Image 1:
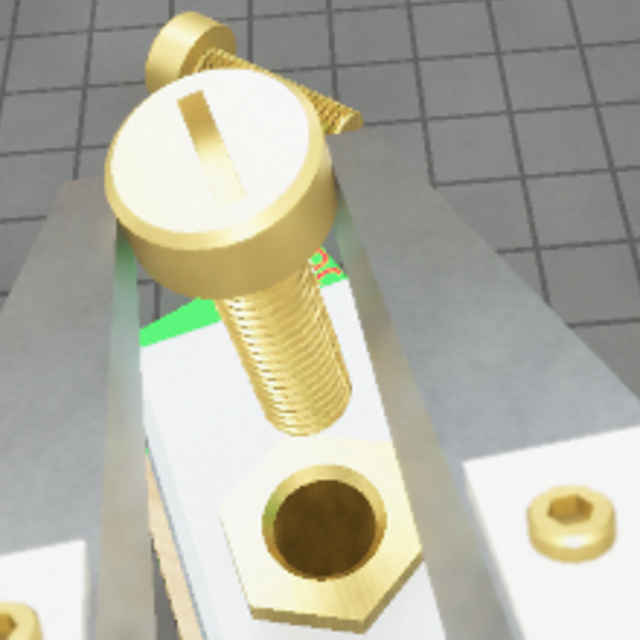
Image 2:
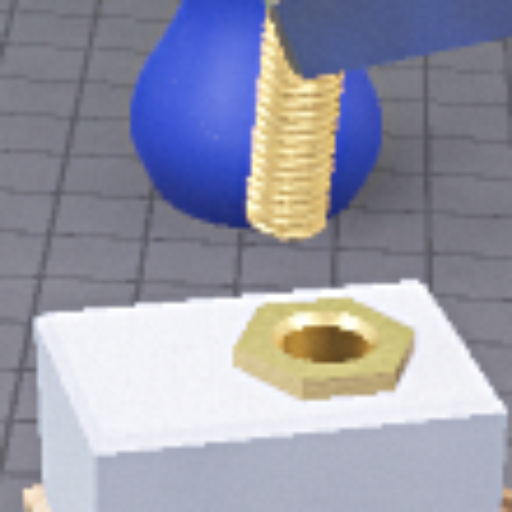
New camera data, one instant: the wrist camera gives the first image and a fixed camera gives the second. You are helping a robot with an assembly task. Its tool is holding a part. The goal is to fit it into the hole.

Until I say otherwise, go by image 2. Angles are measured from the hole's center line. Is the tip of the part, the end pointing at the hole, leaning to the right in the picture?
No
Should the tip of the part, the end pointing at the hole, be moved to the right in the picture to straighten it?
Yes
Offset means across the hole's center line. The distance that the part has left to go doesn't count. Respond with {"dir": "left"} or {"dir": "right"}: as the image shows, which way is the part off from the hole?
{"dir": "left"}
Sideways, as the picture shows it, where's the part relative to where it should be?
Too far left
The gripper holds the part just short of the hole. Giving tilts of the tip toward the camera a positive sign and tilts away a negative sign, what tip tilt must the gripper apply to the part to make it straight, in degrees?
+7°
